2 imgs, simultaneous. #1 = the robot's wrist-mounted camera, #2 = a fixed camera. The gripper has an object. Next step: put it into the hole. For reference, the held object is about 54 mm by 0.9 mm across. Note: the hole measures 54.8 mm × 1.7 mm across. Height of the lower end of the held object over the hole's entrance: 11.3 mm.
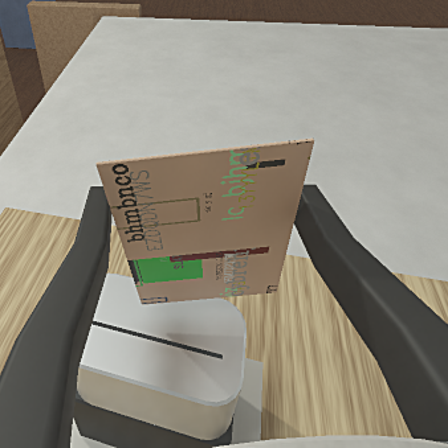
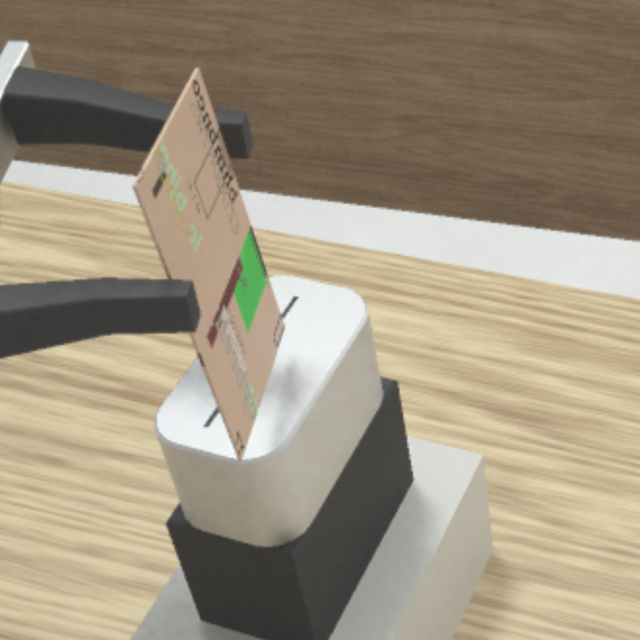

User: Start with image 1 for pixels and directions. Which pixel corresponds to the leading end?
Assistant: (208, 297)
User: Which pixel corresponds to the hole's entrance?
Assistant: (153, 338)
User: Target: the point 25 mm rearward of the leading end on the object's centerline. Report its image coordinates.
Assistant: (207, 268)
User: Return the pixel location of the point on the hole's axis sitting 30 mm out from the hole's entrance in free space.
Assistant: (151, 297)
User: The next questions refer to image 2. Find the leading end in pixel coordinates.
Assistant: (263, 391)
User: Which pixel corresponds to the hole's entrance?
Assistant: (253, 358)
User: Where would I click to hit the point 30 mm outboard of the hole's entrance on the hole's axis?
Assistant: (233, 284)
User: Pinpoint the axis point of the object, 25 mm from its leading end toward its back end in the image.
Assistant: (238, 320)
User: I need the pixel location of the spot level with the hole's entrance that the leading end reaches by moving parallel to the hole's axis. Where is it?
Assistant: (270, 418)
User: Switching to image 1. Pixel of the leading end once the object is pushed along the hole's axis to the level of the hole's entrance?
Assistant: (206, 312)
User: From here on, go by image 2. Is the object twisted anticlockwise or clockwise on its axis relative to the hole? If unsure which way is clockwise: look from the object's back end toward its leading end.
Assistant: anticlockwise
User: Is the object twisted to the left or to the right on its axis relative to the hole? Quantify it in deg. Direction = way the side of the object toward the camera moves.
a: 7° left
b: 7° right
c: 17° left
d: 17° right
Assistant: d
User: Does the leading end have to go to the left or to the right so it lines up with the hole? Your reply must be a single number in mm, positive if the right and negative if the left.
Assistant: -0.6
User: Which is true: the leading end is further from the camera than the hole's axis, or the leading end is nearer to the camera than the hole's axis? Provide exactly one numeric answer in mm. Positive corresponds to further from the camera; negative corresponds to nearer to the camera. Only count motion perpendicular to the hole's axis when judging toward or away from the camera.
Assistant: -24.7
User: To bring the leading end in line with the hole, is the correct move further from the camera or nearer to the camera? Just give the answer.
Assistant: further
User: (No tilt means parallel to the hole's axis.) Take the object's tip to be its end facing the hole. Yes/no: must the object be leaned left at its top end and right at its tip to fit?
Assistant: no
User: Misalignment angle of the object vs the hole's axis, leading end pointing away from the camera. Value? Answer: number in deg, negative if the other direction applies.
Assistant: -8
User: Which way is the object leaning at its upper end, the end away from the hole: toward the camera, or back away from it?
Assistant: Back away from it
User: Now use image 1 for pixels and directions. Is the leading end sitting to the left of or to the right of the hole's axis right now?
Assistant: right
